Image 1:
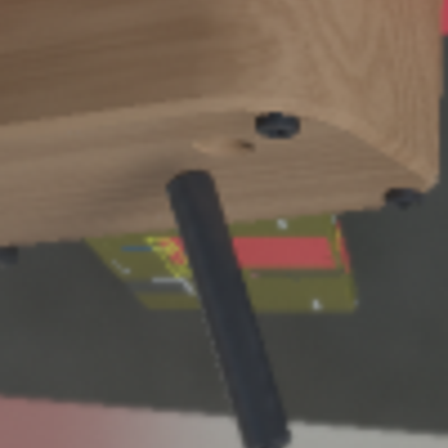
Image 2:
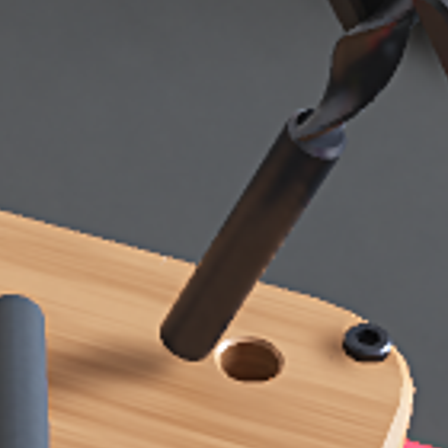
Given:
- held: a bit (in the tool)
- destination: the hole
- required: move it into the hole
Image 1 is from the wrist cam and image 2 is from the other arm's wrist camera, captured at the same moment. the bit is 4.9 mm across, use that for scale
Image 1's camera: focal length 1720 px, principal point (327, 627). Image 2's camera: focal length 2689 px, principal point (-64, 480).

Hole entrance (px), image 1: (224, 146)
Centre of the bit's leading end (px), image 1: (187, 177)
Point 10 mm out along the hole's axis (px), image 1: (221, 251)
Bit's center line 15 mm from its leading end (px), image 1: (231, 321)
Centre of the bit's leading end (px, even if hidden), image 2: (184, 340)
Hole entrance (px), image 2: (249, 359)
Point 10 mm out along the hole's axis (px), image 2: (263, 270)
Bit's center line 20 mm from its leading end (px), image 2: (277, 195)
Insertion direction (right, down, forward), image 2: [-0.03, 0.70, 0.71]
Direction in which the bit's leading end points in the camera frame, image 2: [-0.29, 0.53, 0.80]
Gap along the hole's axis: 0.2 cm
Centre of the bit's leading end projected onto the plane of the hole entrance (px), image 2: (182, 357)
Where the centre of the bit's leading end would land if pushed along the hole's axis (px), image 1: (188, 158)
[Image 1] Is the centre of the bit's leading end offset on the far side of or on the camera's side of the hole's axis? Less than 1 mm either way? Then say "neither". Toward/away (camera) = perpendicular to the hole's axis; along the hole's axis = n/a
Far side
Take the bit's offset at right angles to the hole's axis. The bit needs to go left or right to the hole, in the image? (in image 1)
Right
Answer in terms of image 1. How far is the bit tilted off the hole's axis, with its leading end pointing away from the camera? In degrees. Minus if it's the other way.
6
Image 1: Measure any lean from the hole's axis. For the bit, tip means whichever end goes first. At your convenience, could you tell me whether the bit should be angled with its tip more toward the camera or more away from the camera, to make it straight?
Toward
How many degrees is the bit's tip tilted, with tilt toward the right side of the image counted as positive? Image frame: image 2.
-17°
